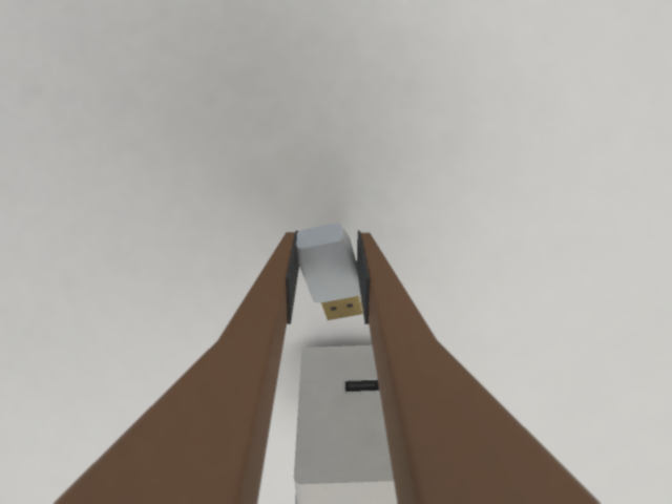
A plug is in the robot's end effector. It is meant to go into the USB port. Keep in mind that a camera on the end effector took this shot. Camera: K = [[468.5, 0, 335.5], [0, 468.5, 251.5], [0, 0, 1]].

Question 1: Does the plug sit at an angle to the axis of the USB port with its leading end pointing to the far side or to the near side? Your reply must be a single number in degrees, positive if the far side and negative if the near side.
11
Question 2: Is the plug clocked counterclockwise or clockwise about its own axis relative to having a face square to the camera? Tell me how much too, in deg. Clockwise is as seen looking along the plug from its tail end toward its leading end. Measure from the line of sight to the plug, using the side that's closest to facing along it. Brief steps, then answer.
Across its leading end, its midline runs from (327, 315) to (362, 309)
Square to the camera, that would run from (327, 318) to (361, 306)
So it's rolled about 10° clockwise
Final answer: clockwise, 10 degrees
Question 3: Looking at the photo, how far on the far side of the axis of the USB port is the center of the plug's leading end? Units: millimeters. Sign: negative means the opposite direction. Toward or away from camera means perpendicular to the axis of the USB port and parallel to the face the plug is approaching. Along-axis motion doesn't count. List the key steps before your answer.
Leading end at (344, 312), USB port at (362, 385)
Gap along the axis ≈ 34.8 mm
Pushed straight in, it lands at (347, 384)
Its miss has a component of 1.0 px to the far side
Scale that way ≈ 2.11 px/mm
Offset = 1.0 / 2.11 = 0.5 mm
Final answer: 0.5
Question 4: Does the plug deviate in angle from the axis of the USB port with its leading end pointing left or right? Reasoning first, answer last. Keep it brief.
Leading end at (344, 312)
30 mm back along its center line: (323, 248)
If it were straight, that would be at (342, 234)
The difference has a component of 18.2 px left
At about 3.43 px/mm, that's 18.2 / 3.43 = 5.3 mm
Its tail end leans asin(5.3 / 30) = 10° that way, so its leading end points right
Final answer: right
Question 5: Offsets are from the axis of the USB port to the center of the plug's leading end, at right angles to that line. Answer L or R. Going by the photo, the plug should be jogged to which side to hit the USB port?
R
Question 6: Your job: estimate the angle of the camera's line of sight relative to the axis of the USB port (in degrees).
41 degrees
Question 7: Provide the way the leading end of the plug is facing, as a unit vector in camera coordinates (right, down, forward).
[0.21, 0.70, 0.68]
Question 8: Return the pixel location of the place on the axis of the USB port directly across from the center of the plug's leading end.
(361, 313)
